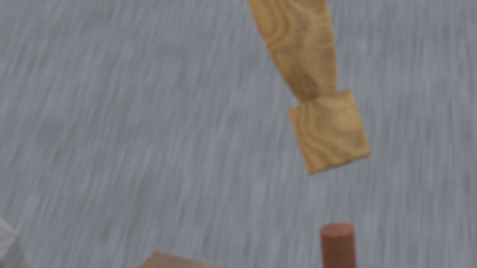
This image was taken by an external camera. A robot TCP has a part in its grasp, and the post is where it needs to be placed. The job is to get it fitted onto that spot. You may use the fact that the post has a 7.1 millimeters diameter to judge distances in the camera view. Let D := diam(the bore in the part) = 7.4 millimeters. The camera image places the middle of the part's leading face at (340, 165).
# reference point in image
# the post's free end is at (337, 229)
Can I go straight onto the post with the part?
No. Swing the part's rear end 14° to the right and 24° toward the viewer, pivoting on its leading end. Move the part 1.6 mm to the left and 0.5 mm away from the viewer. Then slide it straight on.
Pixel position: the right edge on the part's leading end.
(372, 154)
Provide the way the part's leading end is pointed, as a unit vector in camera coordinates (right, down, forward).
[0.30, 0.95, -0.01]
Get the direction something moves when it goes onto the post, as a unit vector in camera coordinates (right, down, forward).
[0.11, 0.91, 0.41]
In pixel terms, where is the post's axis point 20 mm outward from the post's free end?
(330, 136)
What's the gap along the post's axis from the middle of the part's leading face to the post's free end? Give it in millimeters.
14.0 mm
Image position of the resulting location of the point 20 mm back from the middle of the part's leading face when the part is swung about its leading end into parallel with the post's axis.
(333, 70)
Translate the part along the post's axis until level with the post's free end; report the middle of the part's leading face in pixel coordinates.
(344, 229)
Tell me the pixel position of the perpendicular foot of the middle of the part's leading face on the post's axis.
(332, 164)
